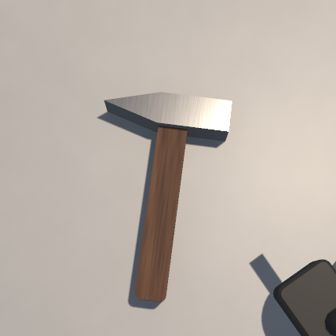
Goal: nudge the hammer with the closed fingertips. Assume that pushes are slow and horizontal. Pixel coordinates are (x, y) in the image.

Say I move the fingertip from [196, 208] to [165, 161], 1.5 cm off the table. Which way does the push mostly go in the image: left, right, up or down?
up

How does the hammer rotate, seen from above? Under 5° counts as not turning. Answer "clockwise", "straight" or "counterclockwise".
clockwise
